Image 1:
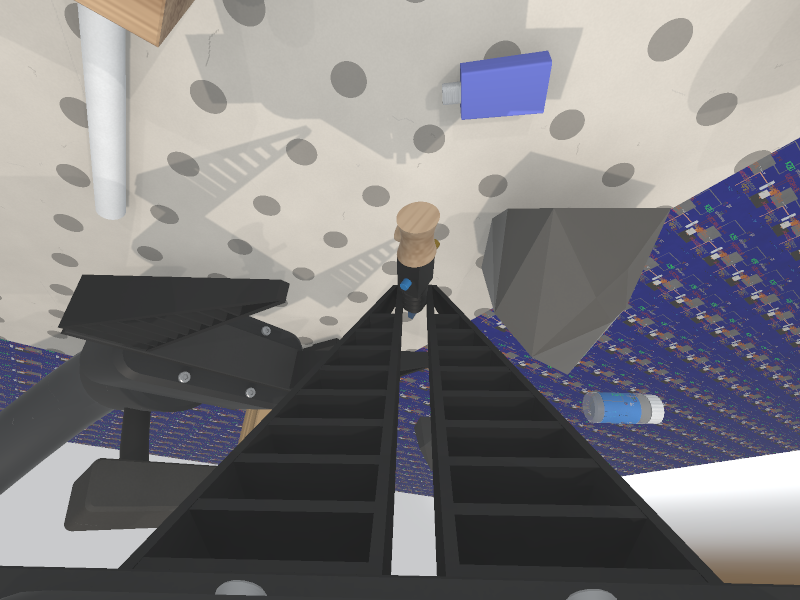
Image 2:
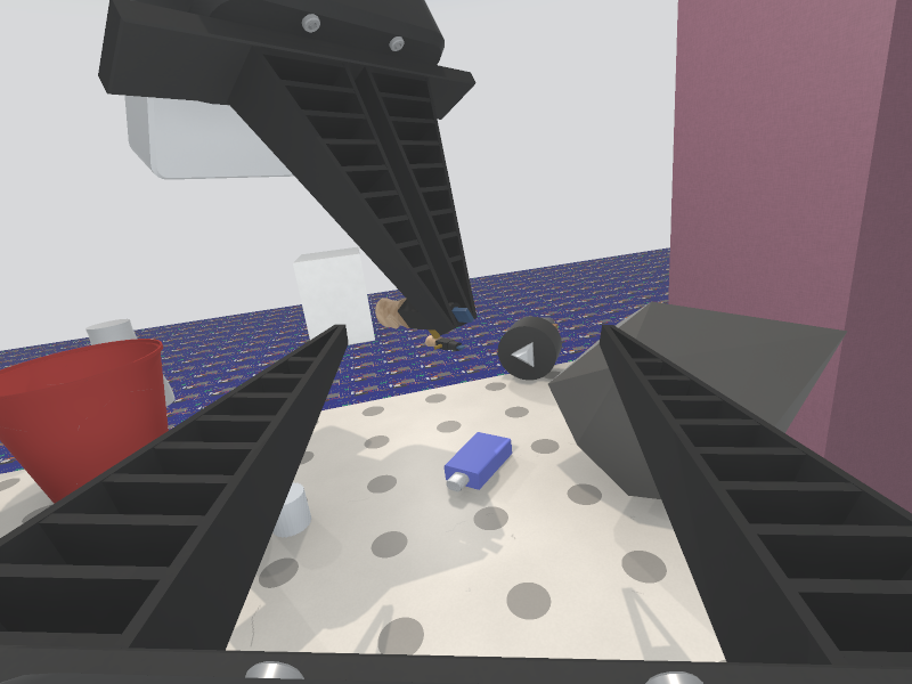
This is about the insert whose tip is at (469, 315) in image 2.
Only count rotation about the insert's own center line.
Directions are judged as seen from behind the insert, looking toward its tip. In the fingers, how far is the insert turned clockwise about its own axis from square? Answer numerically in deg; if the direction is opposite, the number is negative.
29.8

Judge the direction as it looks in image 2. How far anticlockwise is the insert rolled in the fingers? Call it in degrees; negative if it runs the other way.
29.8

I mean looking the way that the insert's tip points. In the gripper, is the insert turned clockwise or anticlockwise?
clockwise
